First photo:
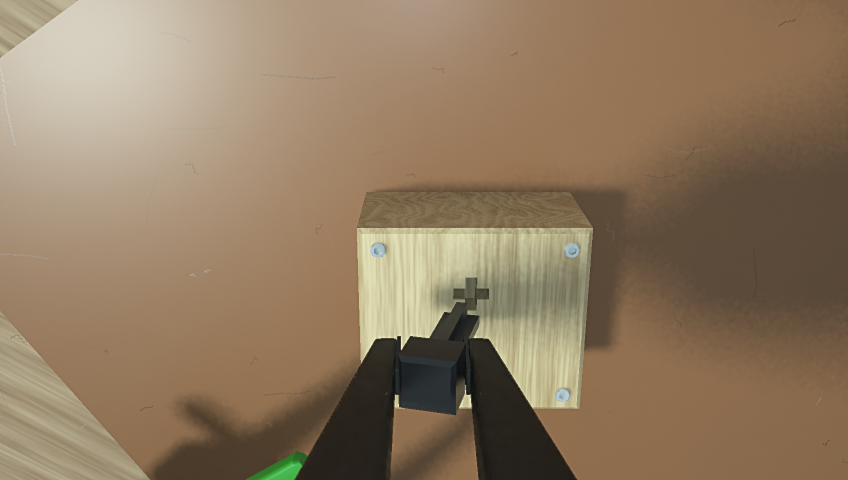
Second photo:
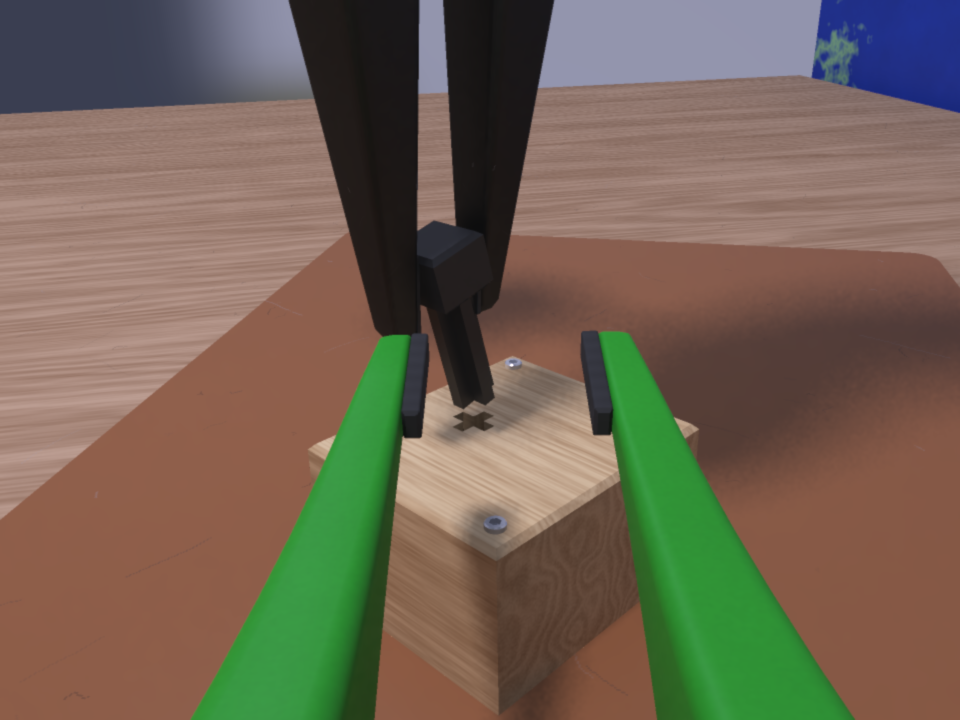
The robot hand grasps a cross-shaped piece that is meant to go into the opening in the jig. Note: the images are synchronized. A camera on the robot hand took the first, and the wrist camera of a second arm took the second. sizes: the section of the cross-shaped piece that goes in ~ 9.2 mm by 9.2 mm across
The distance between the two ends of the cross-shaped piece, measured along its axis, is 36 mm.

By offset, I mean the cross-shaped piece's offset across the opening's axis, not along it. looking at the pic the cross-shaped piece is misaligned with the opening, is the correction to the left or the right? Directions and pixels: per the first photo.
to the right
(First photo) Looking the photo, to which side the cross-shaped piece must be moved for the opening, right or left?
Right
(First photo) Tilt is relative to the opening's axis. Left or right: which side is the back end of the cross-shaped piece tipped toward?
Left
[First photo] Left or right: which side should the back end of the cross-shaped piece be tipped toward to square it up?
Right
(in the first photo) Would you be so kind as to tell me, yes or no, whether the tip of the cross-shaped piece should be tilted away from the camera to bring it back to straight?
No
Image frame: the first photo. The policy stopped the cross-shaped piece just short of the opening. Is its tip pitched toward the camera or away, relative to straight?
Its tip is pitched away from the camera.
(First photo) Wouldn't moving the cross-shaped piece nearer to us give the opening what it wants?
Yes
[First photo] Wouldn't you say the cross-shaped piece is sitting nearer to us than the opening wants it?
No
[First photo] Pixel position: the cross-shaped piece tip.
(461, 318)
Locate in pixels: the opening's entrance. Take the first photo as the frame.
(471, 293)
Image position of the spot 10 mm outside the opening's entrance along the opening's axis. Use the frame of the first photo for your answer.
(473, 309)
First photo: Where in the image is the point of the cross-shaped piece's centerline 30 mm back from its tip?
(433, 373)
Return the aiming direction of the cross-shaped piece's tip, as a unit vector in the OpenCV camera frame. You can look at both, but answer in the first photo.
[0.26, -0.31, 0.91]
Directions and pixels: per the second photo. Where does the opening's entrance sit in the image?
(473, 421)
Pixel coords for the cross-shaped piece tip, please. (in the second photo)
(474, 394)
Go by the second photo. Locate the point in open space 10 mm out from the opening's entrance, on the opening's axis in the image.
(472, 379)
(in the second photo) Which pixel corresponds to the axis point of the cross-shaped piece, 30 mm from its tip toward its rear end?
(440, 269)
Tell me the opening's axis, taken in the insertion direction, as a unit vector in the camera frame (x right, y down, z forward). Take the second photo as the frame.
[0.02, 0.91, 0.42]
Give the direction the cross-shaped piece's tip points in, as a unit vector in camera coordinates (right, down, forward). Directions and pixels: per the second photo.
[0.20, 0.80, 0.57]
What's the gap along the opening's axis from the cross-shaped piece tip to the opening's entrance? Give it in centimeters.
0.85 cm
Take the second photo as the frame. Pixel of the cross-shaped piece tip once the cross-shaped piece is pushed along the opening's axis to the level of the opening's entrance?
(474, 431)
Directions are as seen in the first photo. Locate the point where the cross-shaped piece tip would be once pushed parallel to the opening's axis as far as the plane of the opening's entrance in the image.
(460, 305)
